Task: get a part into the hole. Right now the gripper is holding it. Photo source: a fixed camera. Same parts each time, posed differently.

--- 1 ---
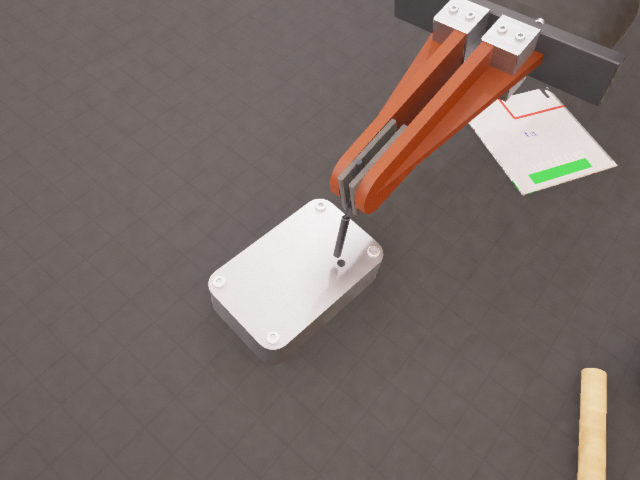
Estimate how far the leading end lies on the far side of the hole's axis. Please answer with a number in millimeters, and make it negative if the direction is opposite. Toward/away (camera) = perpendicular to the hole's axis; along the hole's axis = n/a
0.3
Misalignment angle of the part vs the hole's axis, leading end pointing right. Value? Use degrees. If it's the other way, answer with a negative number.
-1
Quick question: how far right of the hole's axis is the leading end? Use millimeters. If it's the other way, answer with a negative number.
-2.6
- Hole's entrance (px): (341, 263)
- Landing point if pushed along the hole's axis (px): (335, 261)

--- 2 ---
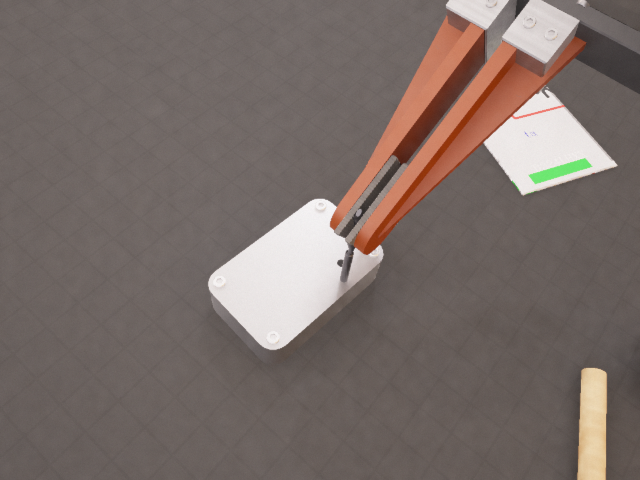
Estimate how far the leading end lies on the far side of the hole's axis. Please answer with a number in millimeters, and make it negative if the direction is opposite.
-7.7
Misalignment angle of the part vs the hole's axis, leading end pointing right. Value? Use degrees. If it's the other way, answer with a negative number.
1
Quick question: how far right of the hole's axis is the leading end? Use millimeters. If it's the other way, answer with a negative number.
2.7
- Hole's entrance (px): (341, 263)
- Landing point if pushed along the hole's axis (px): (343, 279)

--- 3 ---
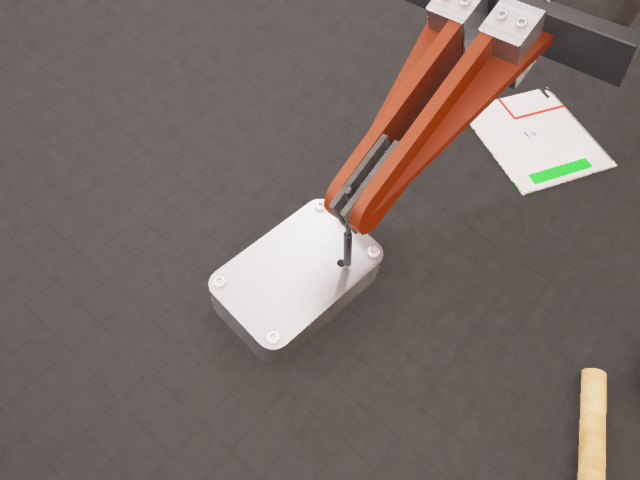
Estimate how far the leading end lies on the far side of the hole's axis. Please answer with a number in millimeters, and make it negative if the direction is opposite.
-0.6
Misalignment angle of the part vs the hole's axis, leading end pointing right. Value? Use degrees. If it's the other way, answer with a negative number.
7
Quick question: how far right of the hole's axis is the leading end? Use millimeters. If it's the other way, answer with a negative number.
2.7
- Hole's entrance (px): (341, 263)
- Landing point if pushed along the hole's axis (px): (346, 265)

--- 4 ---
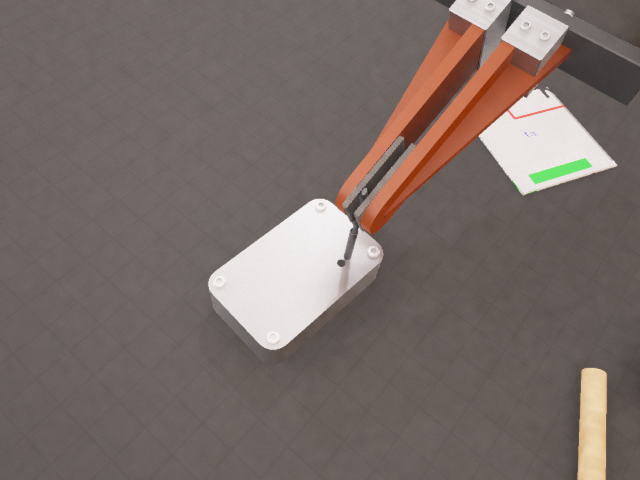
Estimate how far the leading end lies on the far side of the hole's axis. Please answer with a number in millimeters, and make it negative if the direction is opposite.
3.2
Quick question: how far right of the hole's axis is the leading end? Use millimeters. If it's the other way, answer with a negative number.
2.0
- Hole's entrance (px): (341, 263)
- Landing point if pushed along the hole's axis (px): (347, 258)

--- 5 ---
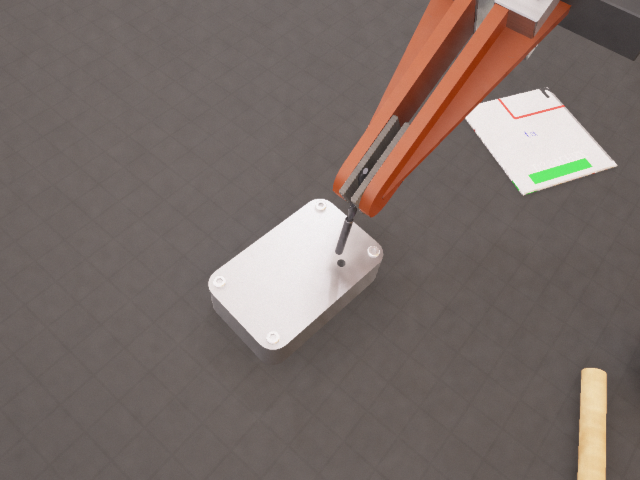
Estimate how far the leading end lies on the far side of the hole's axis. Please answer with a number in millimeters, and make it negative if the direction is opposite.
1.4
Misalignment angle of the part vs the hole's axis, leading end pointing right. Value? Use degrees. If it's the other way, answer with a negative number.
-3
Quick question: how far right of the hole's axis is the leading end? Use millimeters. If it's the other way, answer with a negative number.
-2.2
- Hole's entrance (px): (341, 263)
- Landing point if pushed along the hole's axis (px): (337, 259)

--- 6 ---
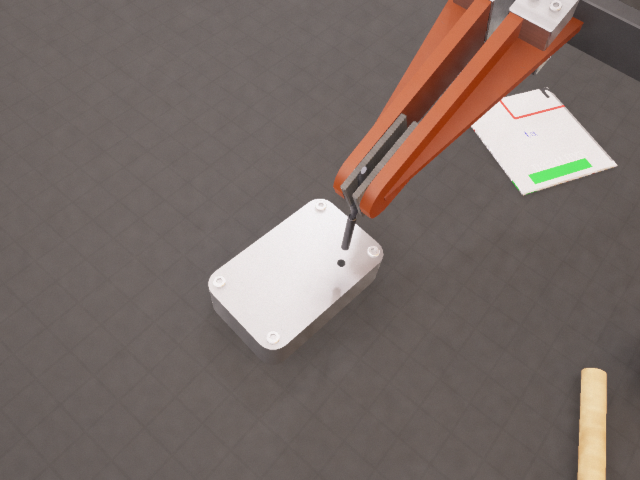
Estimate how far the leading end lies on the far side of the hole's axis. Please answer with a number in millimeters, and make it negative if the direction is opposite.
0.0
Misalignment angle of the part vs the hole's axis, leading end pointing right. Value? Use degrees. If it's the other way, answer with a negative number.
0
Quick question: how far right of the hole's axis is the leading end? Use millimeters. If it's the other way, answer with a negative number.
0.0
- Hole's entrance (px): (341, 263)
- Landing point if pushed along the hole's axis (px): (341, 263)
